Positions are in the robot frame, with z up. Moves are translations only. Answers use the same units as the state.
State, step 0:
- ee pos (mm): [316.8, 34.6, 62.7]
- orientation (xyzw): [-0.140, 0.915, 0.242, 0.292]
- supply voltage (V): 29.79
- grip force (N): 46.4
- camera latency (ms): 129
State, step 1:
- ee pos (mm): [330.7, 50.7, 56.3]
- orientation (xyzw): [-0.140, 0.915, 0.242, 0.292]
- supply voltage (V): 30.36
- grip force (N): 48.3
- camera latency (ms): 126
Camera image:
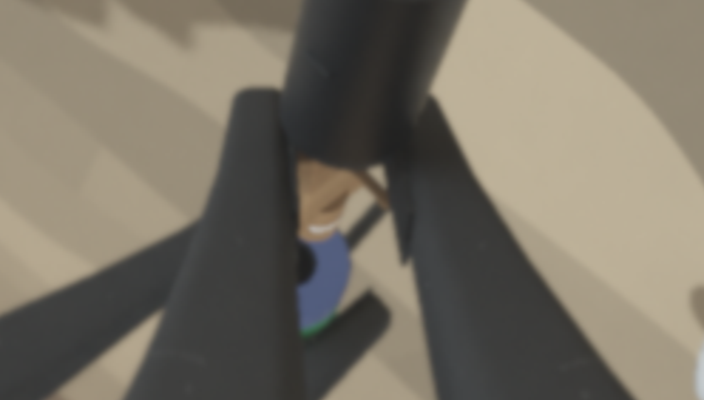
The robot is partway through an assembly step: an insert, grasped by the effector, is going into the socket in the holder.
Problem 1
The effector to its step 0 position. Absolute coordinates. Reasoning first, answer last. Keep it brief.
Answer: Now at [330.7, 50.7, 56.3]
Move by [-13.9, -16.1, 6.4]
x: 330.7 - 13.9 = 316.8
y: 50.7 - 16.1 = 34.6
z: 56.3 + 6.4 = 62.7
Answer: [316.8, 34.6, 62.7]
